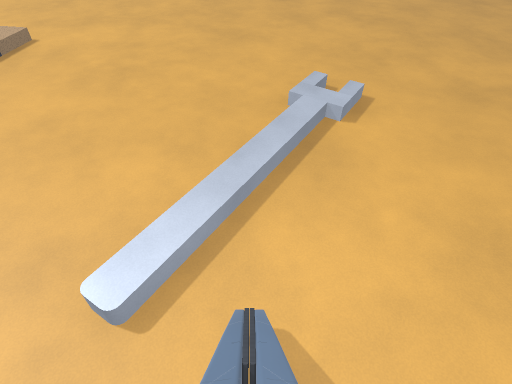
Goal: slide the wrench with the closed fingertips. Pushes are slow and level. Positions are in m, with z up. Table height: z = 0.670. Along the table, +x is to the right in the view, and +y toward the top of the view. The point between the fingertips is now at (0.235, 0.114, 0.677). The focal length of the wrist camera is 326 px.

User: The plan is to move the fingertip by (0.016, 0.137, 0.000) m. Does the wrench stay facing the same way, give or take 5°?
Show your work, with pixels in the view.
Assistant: The push goes from (249, 318) to (276, 120).
In the view, it goes mostly up.
The center of mass is at (271, 145).
The push's line passes through the center of mass.
Pushing up, through the center of mass, slides it with almost no turn.
Answer: Yes.

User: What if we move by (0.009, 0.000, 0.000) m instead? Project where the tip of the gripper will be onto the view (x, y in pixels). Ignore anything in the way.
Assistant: (273, 318)
